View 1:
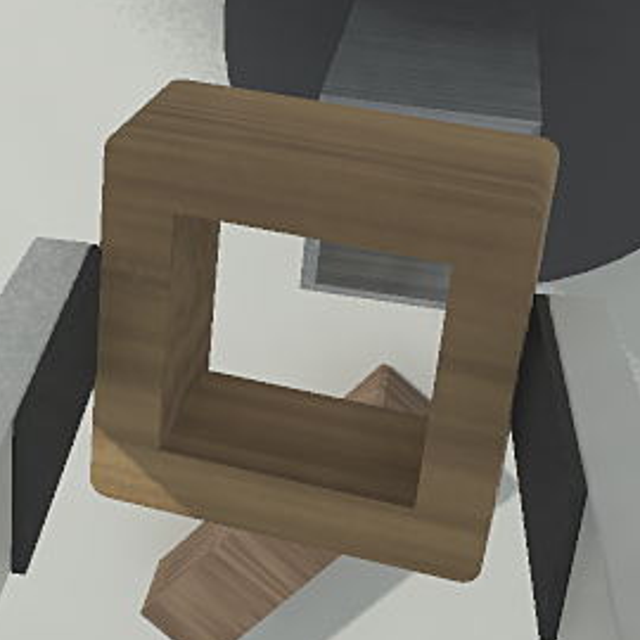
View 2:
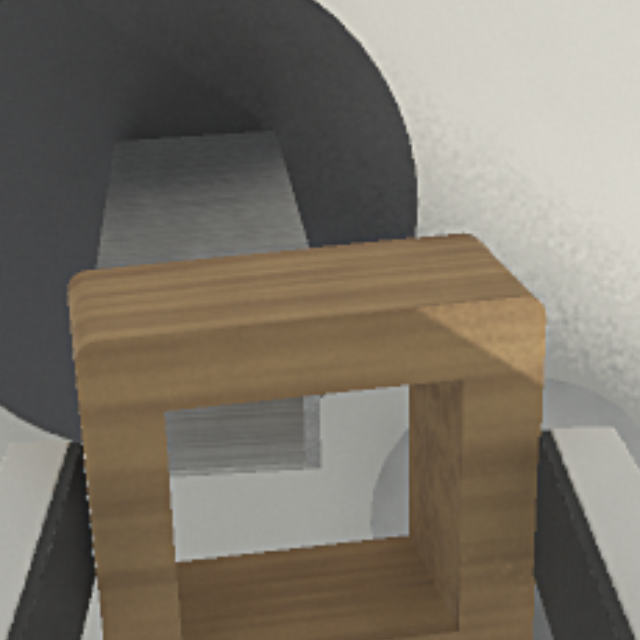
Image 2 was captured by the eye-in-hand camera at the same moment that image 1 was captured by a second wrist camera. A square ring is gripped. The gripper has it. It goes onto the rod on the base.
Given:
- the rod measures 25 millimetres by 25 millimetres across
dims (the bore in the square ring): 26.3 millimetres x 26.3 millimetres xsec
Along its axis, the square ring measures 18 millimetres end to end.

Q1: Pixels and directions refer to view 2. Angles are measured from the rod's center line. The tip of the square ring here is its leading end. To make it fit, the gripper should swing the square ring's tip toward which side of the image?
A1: Right
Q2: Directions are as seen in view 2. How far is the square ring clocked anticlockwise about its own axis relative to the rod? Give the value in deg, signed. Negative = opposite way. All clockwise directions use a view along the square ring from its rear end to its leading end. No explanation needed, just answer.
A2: 0
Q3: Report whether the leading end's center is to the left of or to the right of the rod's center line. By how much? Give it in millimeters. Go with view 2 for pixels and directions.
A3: 7 mm right
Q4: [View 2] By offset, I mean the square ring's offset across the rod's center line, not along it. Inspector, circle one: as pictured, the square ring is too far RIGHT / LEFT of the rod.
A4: Right
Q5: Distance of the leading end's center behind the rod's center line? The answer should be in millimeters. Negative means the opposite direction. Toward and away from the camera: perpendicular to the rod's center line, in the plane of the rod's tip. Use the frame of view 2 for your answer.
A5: -1
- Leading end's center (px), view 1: (335, 287)
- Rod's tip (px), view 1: (414, 215)
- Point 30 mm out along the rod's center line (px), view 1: (395, 336)
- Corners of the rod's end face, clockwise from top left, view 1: (333, 118), (520, 142), (492, 309), (315, 283)
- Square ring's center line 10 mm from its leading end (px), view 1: (314, 328)
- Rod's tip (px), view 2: (211, 386)
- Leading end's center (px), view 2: (283, 438)
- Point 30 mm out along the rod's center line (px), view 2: (220, 518)
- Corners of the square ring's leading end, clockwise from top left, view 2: (65, 271), (482, 229), (474, 584), (102, 628)
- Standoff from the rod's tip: 18 mm
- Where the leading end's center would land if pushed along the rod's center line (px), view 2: (271, 368)
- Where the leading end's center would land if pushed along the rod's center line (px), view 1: (352, 221)
